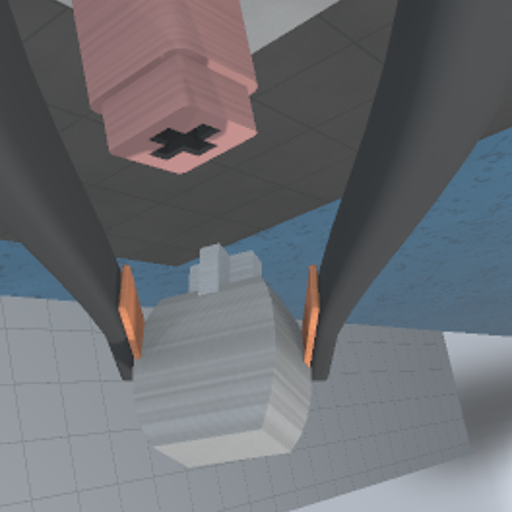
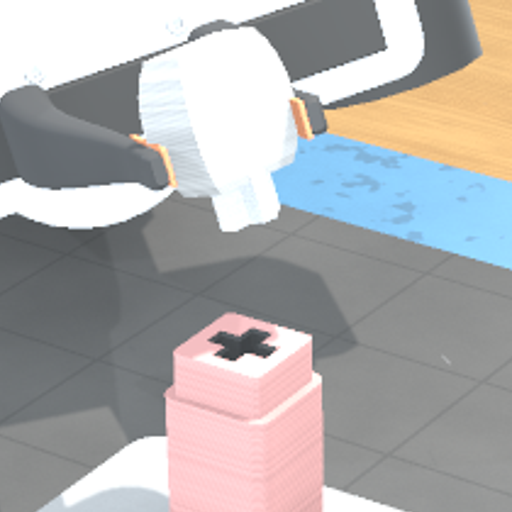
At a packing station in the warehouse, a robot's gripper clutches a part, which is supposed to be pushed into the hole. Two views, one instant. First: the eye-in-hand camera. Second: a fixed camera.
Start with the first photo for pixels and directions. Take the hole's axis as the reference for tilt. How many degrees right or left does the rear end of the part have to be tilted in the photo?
11° right.

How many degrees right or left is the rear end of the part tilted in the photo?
11° left.

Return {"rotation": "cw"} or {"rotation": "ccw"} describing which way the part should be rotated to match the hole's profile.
{"rotation": "ccw"}

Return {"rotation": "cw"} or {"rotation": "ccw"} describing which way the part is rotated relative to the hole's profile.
{"rotation": "cw"}

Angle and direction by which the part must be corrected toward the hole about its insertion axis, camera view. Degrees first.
15° counterclockwise

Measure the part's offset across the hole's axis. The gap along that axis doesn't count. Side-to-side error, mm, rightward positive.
3 mm

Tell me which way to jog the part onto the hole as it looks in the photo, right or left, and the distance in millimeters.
Left, 3 millimeters

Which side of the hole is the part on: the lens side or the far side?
the lens side

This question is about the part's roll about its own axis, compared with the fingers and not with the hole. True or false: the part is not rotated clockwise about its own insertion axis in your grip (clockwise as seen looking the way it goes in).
True

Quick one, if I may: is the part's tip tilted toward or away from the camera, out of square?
Away

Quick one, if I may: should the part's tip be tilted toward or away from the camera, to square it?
Toward
